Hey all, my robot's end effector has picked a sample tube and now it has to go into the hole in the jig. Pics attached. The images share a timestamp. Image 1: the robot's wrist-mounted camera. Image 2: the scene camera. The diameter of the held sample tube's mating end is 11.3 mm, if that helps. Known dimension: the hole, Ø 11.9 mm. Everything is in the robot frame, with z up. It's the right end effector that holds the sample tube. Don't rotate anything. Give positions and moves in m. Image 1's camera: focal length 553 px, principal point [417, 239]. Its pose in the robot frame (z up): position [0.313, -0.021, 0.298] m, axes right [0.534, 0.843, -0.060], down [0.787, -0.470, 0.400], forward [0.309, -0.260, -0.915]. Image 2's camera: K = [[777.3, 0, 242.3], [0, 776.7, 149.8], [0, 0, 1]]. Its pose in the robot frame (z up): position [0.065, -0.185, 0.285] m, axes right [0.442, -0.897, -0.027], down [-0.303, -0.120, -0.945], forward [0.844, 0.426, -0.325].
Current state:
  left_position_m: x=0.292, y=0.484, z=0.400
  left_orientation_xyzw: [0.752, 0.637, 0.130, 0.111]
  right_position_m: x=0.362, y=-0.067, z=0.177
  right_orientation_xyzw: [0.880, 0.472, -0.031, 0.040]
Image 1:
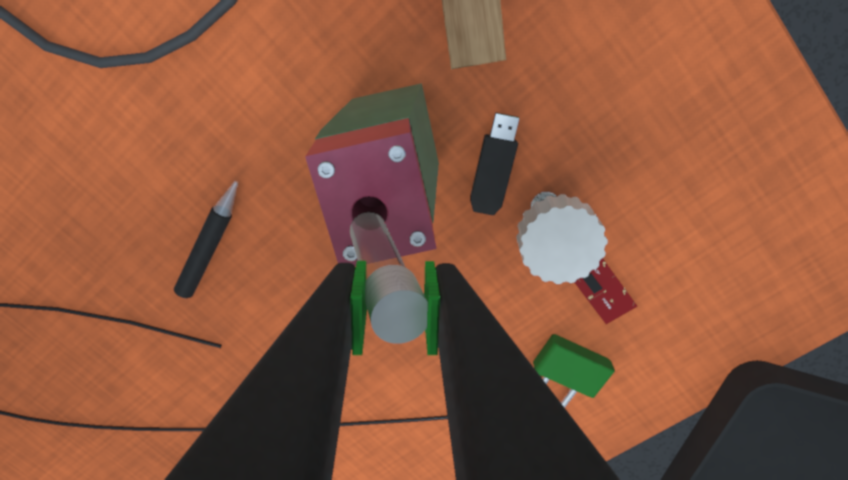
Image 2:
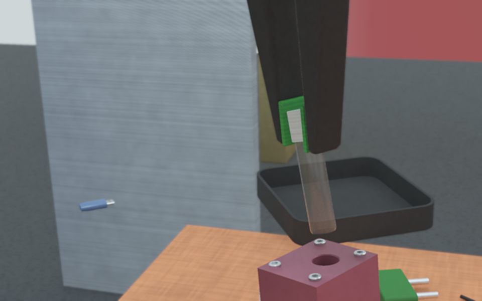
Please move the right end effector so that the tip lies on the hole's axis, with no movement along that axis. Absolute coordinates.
x=0.362, y=-0.067, z=0.177
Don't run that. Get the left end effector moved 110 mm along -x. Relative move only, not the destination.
x=-0.110, y=0.000, z=0.000
